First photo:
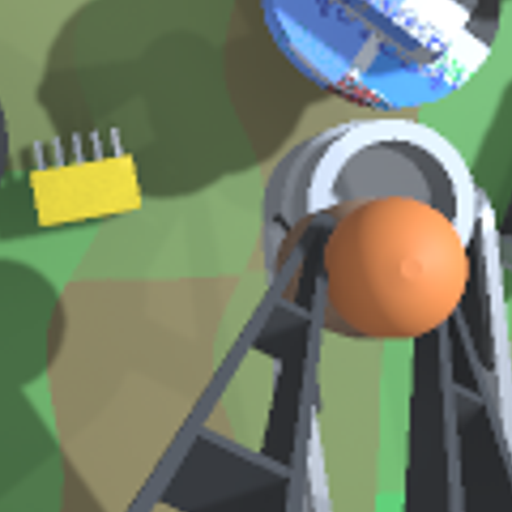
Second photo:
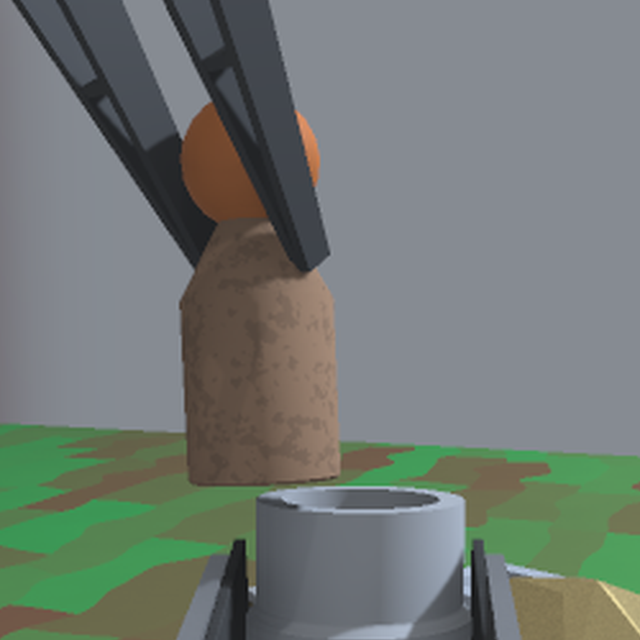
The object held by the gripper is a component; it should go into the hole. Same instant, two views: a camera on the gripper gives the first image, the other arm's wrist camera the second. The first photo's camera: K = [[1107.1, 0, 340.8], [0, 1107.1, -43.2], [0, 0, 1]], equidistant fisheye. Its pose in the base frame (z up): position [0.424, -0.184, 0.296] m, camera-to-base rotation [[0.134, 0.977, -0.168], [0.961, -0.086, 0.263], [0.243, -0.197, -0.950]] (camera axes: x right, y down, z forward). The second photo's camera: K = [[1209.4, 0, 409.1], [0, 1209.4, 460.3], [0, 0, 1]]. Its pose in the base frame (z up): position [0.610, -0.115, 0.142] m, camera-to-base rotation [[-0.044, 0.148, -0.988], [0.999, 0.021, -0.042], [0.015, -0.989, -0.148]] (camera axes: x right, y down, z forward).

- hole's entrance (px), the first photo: [394, 205]
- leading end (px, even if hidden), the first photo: [336, 269]
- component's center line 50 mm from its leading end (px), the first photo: [405, 268]
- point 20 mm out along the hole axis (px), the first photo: [429, 201]
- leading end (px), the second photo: [265, 480]
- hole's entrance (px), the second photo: [361, 498]
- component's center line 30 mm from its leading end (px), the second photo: [255, 262]
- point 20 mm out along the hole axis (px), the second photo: [362, 361]
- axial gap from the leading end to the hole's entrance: 0.0035 m
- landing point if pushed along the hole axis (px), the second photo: [265, 505]
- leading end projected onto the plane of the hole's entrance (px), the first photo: [332, 268]
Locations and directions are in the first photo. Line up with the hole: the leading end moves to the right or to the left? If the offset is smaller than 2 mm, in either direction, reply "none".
right
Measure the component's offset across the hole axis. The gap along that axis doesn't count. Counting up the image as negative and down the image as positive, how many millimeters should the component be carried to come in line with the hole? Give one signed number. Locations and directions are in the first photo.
-11.1 mm
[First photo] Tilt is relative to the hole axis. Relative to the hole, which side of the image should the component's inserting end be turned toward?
Left
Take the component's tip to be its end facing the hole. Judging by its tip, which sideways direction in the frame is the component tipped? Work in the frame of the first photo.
Right
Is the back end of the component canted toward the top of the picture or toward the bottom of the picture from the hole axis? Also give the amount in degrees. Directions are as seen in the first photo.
up, 2 degrees
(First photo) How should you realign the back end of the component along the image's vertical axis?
Tilt it down
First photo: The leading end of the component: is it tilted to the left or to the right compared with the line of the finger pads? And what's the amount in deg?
right, 2 degrees
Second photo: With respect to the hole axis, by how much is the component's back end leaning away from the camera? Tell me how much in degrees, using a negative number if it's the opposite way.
2
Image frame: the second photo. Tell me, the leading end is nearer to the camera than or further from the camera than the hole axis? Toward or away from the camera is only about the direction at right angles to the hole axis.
nearer
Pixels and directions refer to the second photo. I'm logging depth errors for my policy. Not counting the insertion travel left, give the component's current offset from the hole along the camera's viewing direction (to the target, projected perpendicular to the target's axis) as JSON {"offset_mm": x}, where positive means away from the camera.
{"offset_mm": -7.7}
